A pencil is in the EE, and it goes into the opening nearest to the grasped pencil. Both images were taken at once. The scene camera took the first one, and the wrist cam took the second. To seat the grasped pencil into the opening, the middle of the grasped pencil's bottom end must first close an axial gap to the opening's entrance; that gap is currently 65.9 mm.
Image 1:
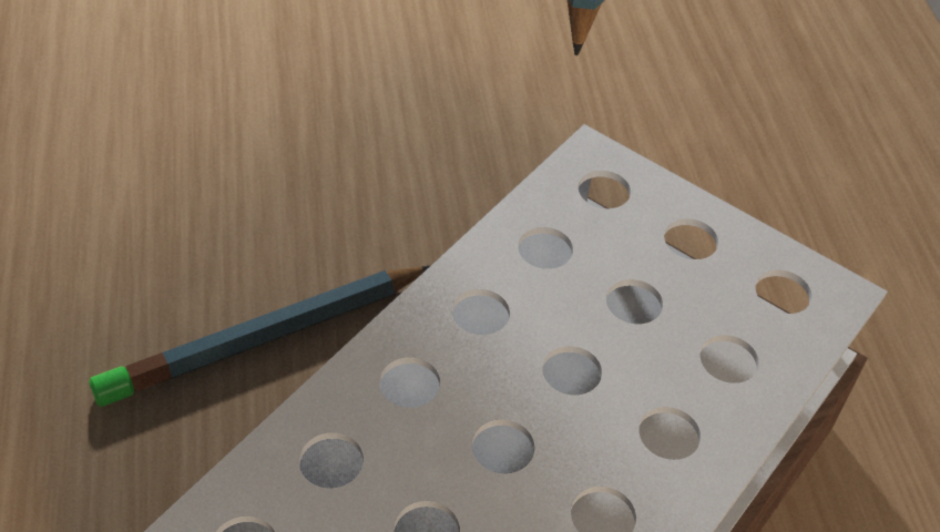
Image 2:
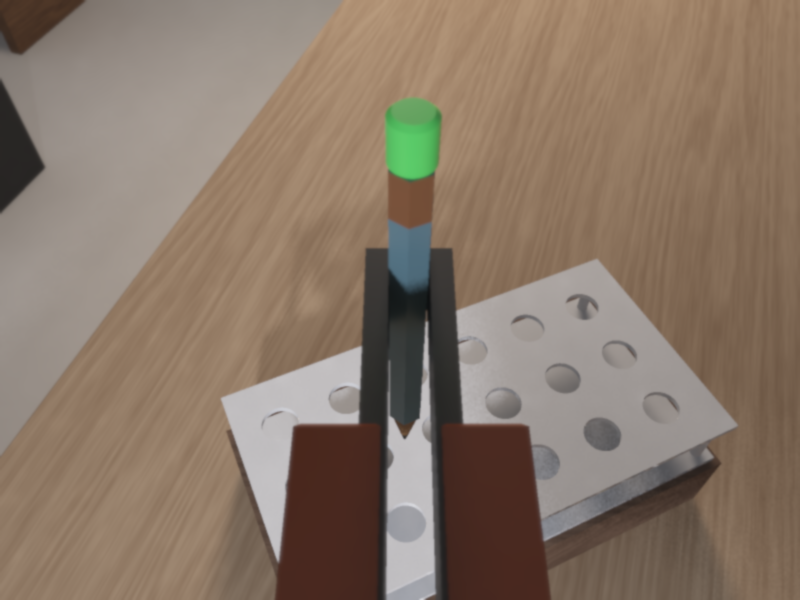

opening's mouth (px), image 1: (545, 247)
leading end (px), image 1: (576, 54)
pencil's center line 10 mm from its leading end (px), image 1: (581, 19)
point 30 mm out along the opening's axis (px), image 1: (557, 168)
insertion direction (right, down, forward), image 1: [-0.05, 0.64, 0.76]
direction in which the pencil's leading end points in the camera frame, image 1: [-0.05, 0.64, 0.76]
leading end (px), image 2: (404, 437)
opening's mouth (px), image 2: (405, 522)
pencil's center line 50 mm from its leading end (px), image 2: (407, 337)
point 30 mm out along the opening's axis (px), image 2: (406, 487)
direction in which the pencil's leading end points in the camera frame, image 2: [-0.01, 0.62, 0.78]
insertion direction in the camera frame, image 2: [0.00, 0.62, 0.78]
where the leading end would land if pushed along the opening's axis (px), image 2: (403, 524)
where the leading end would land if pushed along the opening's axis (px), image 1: (547, 244)
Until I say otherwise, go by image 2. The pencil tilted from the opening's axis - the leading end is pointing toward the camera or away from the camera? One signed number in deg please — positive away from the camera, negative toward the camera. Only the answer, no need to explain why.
0
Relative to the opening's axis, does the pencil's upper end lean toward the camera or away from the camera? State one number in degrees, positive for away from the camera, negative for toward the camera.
0
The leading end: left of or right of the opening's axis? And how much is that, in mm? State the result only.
left, 0.9 mm
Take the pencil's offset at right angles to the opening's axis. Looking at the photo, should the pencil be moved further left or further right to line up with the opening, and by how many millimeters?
Further right, 0.9 mm
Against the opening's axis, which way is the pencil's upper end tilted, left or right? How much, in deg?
0 degrees
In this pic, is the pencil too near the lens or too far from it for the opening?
Too near
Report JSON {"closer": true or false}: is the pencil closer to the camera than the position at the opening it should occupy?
{"closer": true}
